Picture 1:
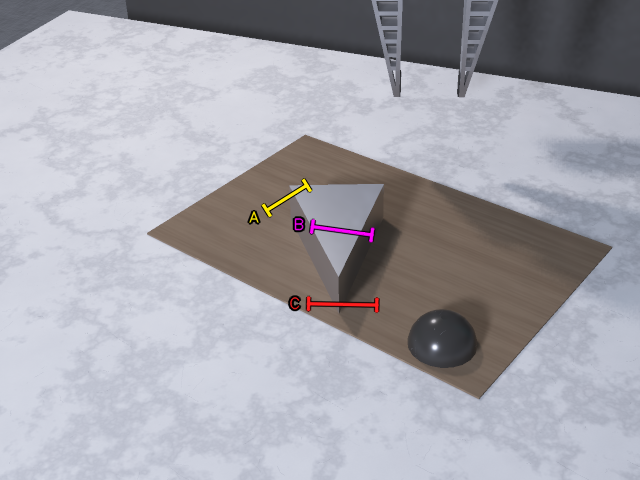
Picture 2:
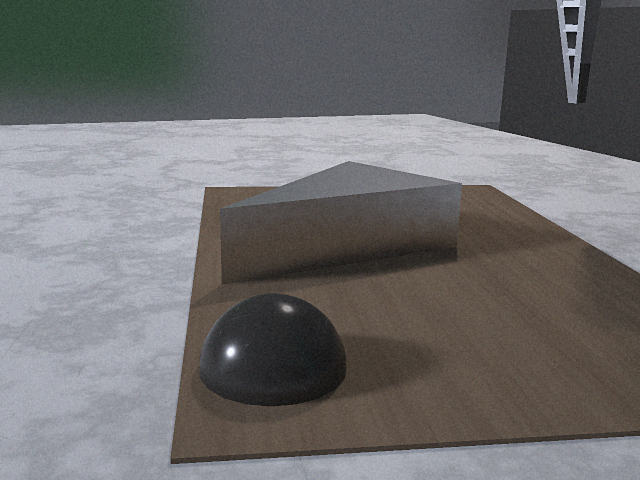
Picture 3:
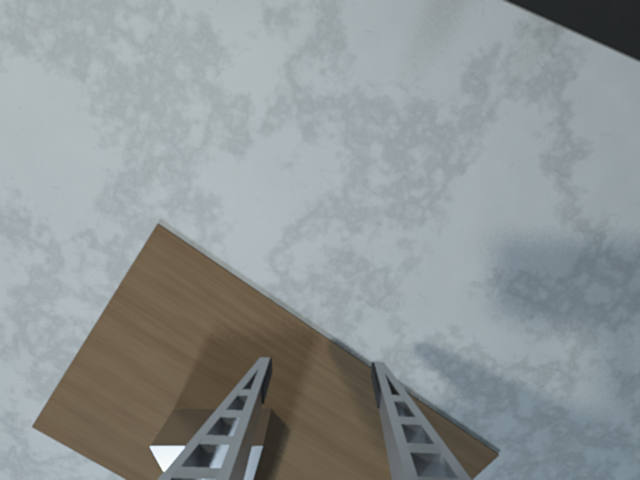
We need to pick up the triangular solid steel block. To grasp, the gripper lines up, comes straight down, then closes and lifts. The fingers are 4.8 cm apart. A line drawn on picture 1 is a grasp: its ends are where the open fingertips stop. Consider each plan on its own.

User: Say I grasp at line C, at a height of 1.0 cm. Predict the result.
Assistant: It slips out of the fingers as they lift.

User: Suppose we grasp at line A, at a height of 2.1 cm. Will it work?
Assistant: No
